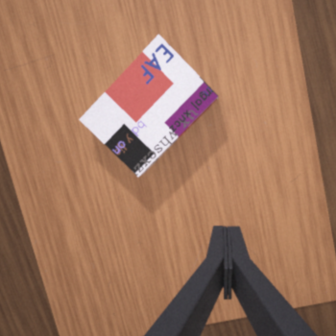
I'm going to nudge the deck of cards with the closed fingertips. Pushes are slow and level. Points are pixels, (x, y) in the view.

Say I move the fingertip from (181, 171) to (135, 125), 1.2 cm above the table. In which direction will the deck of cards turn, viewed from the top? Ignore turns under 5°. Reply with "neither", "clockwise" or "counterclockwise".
clockwise
